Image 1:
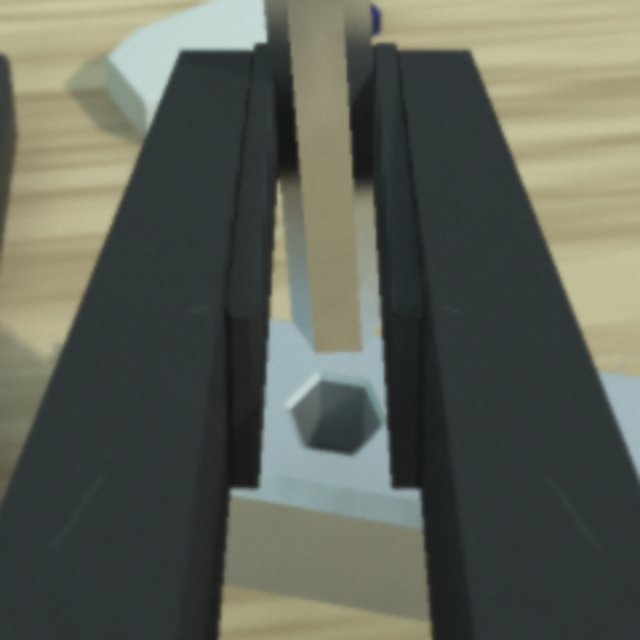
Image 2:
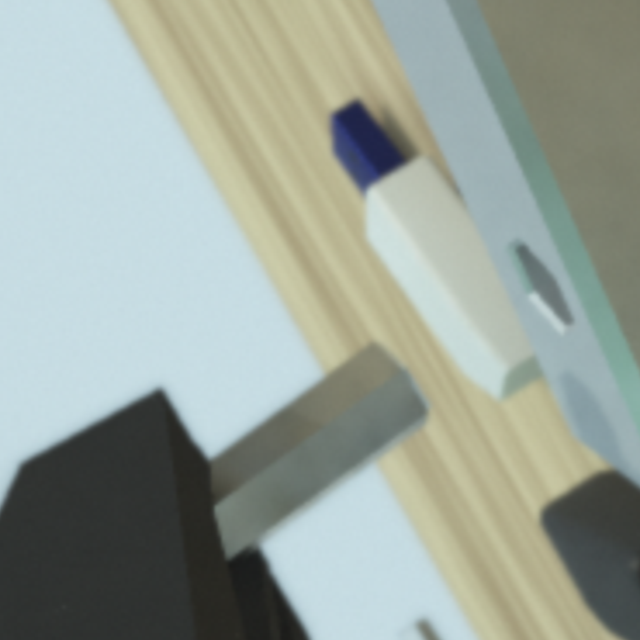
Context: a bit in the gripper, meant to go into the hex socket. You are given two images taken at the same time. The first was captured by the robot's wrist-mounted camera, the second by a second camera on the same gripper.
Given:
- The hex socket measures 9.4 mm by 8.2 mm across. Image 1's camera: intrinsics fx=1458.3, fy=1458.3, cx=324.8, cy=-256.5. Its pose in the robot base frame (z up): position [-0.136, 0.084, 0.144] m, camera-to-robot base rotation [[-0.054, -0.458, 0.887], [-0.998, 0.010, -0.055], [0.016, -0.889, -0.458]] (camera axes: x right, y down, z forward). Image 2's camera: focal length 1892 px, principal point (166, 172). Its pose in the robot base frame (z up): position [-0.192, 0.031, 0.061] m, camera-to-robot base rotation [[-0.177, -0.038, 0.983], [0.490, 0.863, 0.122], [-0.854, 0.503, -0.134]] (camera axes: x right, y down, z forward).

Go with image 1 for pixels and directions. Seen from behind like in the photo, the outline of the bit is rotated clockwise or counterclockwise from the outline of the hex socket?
counterclockwise

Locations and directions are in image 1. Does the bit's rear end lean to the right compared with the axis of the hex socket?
no

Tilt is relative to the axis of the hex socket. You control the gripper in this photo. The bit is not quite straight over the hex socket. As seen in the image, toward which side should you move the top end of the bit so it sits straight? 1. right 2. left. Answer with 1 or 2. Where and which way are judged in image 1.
1

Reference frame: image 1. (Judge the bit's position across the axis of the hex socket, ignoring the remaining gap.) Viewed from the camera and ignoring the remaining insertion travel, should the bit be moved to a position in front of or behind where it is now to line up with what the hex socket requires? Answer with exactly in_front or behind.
behind

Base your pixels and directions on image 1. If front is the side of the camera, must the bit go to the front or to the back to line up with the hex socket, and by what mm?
To the back, 1.7 mm.

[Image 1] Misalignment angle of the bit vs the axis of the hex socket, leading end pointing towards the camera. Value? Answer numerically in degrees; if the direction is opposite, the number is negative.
-2

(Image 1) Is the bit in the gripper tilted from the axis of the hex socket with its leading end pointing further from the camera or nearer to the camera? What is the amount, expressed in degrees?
2° further
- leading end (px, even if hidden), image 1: (338, 322)
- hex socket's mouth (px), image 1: (335, 412)
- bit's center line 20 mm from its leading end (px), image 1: (328, 169)
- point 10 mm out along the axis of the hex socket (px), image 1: (337, 343)
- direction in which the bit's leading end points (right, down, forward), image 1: [0.05, 0.87, 0.49]
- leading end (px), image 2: (404, 379)
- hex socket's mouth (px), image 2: (540, 287)
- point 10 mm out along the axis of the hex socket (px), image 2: (445, 345)
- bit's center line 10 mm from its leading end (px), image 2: (311, 447)
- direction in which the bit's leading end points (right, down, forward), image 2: [0.81, -0.56, 0.15]
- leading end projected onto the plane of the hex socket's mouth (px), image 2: (548, 290)
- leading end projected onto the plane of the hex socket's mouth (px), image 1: (335, 427)

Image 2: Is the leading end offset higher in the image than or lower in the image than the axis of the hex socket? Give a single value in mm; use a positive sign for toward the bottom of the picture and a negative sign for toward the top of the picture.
0.6
